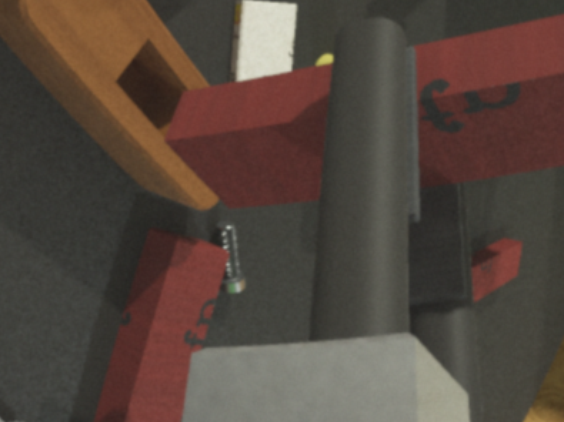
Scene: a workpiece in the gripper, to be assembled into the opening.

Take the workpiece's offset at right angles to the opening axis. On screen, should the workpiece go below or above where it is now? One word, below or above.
above
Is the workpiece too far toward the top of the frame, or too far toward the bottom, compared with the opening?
Too far toward the bottom
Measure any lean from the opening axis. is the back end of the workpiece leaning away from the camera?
yes
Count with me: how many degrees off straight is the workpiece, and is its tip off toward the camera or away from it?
6 degrees, toward the camera.
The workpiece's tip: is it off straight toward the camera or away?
Toward, by 6°.
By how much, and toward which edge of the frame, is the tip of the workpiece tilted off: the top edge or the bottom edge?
19° toward the bottom edge
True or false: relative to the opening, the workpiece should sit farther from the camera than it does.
True
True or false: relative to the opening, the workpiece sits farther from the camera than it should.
False
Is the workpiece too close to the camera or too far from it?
Too close
